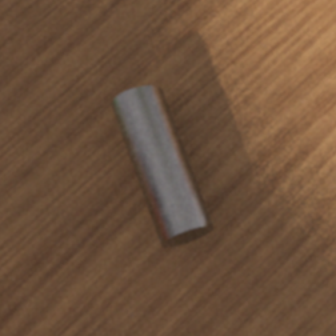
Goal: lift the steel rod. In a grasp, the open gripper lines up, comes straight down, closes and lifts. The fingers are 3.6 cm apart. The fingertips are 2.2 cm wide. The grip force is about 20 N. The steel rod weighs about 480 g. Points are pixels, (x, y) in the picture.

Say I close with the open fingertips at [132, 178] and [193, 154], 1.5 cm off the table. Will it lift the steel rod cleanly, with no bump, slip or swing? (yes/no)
yes
